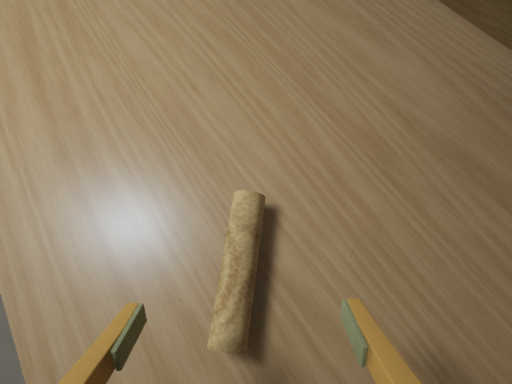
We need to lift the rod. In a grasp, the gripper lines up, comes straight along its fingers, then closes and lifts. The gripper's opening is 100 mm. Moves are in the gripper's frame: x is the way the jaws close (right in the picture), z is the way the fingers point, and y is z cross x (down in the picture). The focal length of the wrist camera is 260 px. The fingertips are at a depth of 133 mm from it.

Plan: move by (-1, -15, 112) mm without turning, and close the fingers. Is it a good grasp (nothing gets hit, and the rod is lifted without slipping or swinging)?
Yes
